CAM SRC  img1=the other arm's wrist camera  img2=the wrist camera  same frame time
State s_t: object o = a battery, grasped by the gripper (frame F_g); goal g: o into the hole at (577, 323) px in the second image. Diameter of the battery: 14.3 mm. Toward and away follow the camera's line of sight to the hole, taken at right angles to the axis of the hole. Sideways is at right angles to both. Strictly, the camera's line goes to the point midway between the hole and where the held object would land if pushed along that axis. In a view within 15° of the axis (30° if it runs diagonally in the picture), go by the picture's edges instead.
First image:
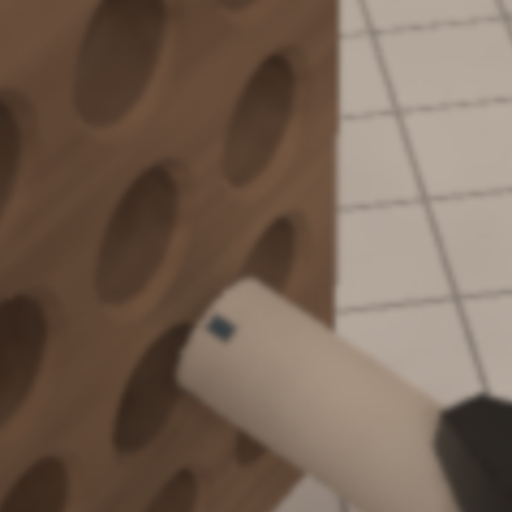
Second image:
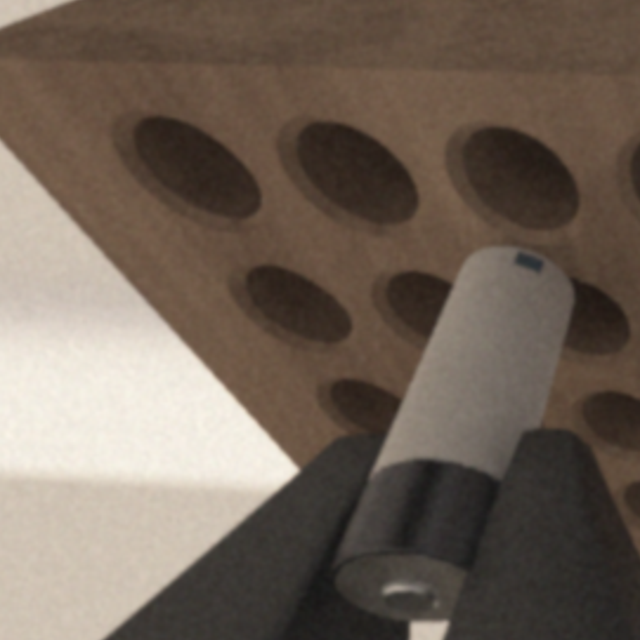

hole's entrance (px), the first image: [160, 397]
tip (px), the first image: [215, 331]
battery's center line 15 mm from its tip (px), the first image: [324, 406]
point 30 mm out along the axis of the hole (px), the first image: [397, 504]
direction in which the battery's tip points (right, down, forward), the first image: [-0.77, -0.56, 0.30]
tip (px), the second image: [519, 286]
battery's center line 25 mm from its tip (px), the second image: [475, 413]
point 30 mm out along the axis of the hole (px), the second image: [478, 470]
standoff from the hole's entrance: 2 mm
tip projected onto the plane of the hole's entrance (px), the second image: [526, 278]
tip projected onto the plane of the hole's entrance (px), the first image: [199, 324]
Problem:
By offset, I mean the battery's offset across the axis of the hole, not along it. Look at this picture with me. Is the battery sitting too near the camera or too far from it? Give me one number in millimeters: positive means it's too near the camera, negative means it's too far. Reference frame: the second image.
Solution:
+2 mm
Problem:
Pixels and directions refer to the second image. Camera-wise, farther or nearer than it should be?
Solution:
Nearer
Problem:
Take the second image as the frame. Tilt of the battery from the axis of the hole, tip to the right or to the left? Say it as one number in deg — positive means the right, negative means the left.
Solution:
-11
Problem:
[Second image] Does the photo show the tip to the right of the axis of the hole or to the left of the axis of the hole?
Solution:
left
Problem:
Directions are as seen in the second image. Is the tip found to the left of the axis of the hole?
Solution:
yes
